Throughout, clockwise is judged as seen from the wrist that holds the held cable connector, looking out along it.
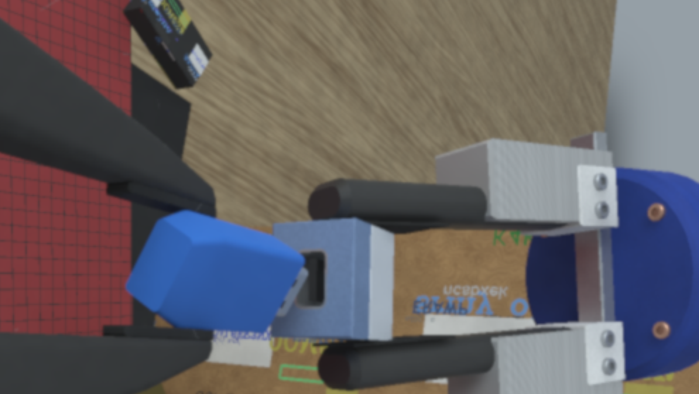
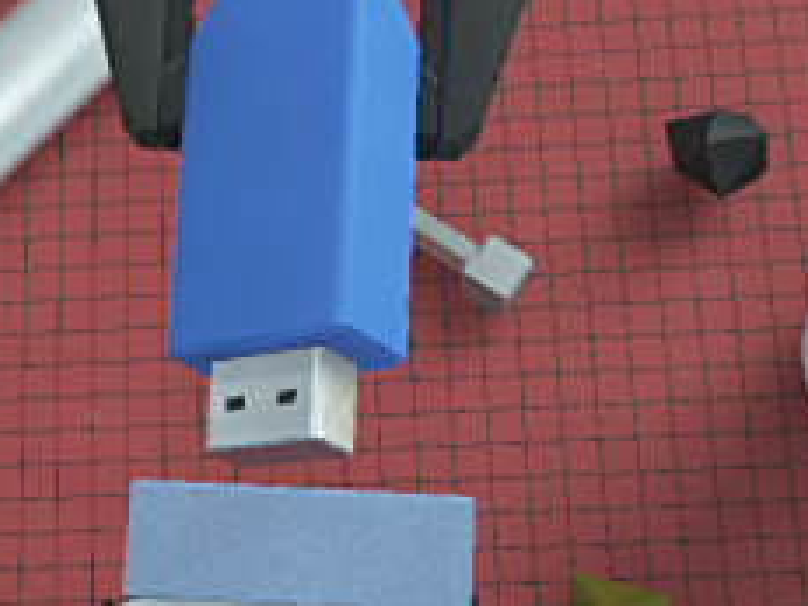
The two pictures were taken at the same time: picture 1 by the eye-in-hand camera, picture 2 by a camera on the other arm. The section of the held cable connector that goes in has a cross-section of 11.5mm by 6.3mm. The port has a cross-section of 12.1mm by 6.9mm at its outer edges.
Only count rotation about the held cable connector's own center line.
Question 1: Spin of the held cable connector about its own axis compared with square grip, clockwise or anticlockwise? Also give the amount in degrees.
31.6° clockwise
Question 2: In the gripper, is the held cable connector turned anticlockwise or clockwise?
clockwise
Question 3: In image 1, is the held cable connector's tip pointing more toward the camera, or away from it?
away
